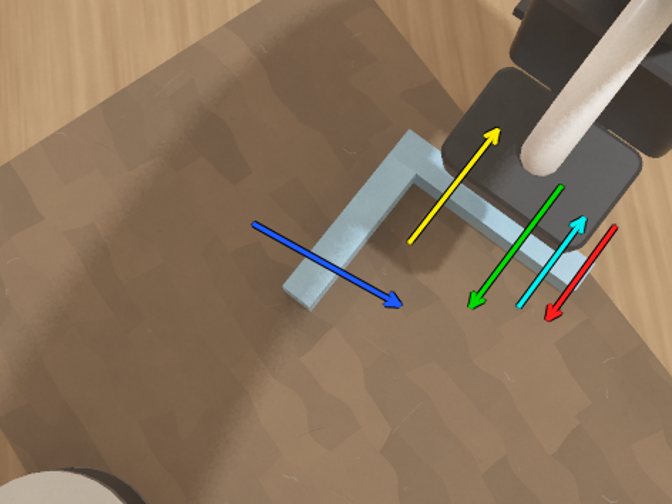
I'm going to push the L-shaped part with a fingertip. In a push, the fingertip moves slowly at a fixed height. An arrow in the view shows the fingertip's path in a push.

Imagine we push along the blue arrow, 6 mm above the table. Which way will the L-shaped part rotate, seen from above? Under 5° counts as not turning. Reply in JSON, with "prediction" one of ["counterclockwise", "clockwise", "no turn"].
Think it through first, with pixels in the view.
The push goes from (254, 224) to (398, 304).
In the view, it goes mostly right.
The center of mass is at (428, 220).
The push's line passes below the center of mass.
Pushing right, below the center of mass, turns it counterclockwise.
Answer: {"prediction": "counterclockwise"}
